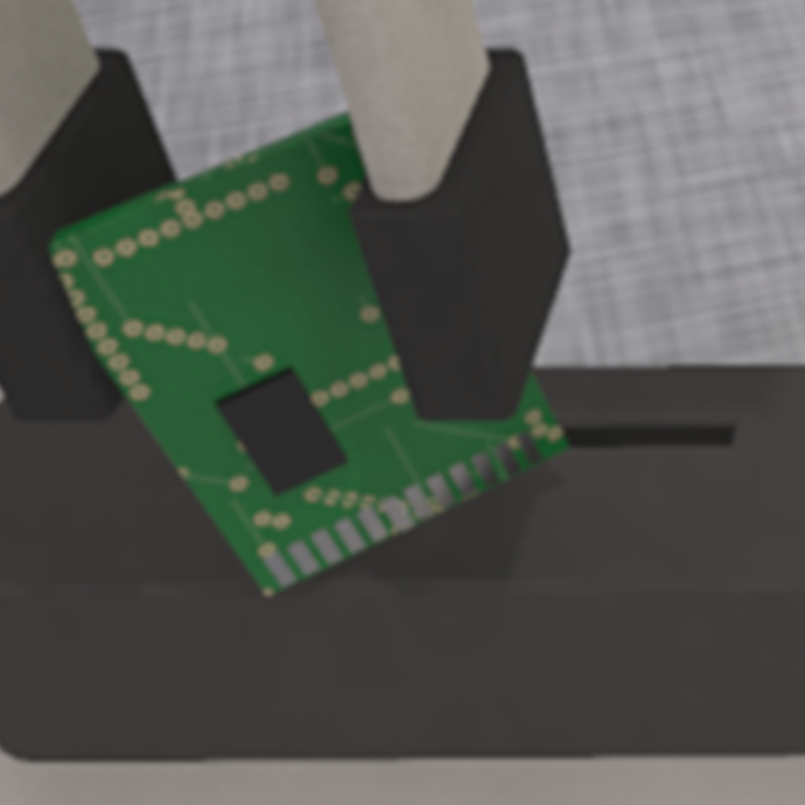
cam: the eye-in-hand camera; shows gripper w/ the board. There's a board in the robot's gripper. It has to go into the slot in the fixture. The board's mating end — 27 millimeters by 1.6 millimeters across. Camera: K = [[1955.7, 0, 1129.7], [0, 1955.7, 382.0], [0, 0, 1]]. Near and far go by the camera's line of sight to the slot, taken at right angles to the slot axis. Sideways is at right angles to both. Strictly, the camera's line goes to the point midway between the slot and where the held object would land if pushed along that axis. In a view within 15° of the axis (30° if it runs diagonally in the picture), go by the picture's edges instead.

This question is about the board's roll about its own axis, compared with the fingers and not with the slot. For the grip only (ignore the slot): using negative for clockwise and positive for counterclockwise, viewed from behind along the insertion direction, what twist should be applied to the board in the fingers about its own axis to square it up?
-31°
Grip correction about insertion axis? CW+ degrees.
+31°
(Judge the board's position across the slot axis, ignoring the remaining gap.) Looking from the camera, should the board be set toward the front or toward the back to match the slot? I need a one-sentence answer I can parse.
It should be set toward the back.
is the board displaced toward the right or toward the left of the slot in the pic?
toward the left
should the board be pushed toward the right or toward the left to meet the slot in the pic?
toward the right
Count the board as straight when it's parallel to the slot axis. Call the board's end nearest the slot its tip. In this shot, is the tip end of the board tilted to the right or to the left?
It's tilted to the right.
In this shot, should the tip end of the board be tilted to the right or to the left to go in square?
It should be tilted to the left.
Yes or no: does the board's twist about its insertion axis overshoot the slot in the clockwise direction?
No
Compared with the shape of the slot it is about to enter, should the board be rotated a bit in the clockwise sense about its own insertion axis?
Yes
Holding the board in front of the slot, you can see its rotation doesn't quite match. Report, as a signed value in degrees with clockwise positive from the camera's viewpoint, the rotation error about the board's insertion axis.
-31 degrees
